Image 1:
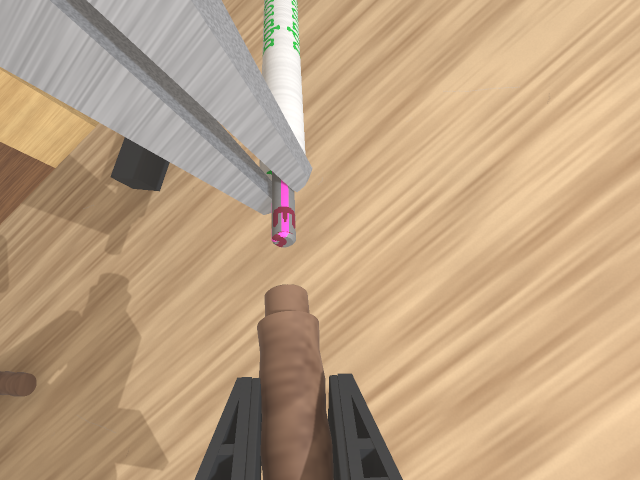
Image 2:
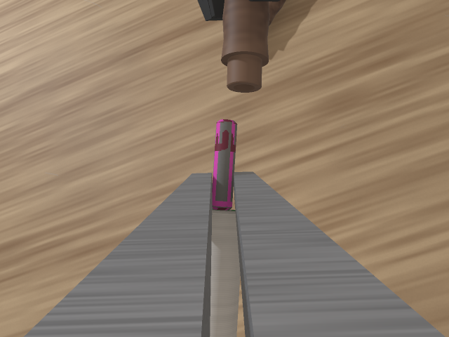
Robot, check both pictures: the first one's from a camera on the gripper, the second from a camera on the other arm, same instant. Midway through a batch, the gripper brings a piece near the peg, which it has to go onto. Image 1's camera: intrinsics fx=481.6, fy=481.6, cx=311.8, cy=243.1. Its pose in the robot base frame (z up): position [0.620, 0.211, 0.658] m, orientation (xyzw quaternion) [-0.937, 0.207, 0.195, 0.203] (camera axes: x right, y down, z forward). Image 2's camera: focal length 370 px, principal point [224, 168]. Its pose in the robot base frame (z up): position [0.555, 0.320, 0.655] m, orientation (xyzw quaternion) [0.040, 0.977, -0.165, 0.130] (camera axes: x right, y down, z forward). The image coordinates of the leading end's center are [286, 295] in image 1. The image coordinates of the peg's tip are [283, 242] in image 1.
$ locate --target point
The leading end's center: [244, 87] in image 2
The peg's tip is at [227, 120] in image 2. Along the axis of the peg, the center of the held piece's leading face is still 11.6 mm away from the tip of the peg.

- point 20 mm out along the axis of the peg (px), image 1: [284, 312]
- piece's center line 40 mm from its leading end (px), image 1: [297, 467]
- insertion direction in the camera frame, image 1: [-0.05, -0.80, 0.59]
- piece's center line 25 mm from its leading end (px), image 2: [246, 10]
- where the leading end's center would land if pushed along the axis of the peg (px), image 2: [241, 124]
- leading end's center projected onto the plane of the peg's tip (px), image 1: [285, 257]
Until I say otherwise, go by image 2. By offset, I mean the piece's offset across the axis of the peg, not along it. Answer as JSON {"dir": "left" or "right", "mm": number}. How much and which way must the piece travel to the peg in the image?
{"dir": "left", "mm": 5}
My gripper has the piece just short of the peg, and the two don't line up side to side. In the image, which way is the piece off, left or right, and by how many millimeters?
Right, 5 mm
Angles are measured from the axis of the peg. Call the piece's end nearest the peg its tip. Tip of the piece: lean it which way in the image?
Left
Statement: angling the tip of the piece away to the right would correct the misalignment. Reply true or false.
false
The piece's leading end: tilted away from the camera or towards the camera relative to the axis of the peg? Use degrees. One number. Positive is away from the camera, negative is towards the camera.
-2
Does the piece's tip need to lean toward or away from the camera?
It needs to lean away from the camera.
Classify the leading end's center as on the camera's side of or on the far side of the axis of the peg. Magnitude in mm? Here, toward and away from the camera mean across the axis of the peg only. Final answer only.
far side, 5 mm
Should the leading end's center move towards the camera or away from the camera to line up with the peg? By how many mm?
towards, 5 mm
